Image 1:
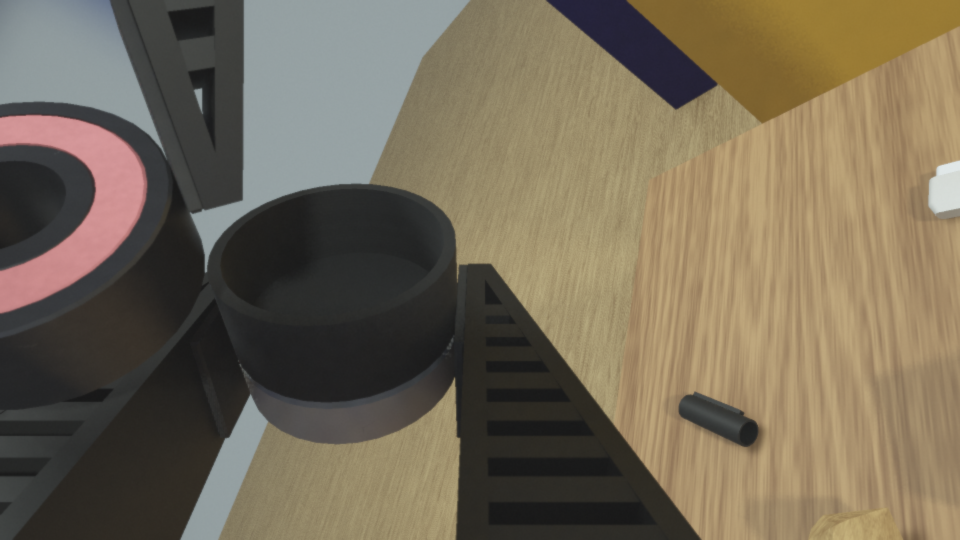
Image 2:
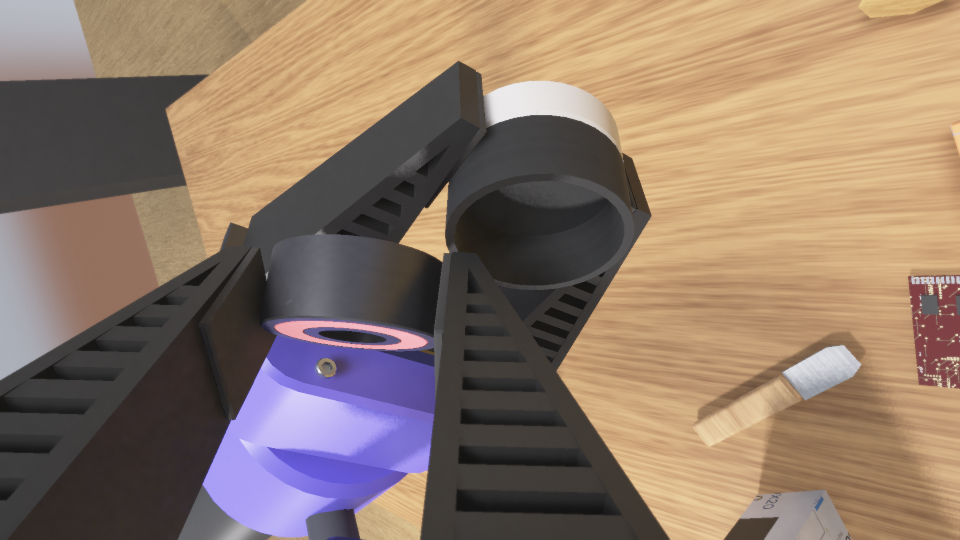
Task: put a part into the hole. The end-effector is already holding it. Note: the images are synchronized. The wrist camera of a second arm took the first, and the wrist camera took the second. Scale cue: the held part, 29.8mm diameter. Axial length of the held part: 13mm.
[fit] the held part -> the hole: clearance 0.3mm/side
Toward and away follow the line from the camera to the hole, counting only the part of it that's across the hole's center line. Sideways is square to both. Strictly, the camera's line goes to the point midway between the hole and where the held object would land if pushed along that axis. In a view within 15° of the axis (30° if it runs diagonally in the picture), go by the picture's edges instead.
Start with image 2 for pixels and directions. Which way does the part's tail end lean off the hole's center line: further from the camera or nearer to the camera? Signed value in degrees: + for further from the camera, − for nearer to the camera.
18.1

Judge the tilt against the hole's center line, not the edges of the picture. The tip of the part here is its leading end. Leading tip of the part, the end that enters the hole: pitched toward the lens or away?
Toward the lens

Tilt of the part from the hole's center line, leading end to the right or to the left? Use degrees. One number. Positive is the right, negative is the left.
1.4

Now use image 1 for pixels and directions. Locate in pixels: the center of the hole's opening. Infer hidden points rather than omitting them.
[335, 242]

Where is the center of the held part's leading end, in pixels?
[60, 281]

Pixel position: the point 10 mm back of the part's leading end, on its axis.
[11, 223]

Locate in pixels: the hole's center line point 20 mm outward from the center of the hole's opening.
[309, 104]

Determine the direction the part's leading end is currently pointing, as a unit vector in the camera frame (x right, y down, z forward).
[-0.13, 0.58, 0.81]

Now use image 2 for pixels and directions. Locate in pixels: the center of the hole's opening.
[538, 239]

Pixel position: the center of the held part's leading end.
[362, 264]

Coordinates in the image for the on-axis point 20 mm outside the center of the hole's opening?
[543, 338]

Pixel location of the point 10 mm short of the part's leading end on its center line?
[354, 320]

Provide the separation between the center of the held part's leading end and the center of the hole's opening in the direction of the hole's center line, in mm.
6.3

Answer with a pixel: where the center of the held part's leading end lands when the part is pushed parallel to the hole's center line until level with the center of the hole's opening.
[367, 235]

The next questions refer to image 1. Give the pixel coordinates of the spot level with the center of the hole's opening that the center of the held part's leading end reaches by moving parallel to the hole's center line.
[84, 323]

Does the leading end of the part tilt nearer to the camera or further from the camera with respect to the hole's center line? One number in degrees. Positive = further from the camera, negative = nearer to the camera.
18.0
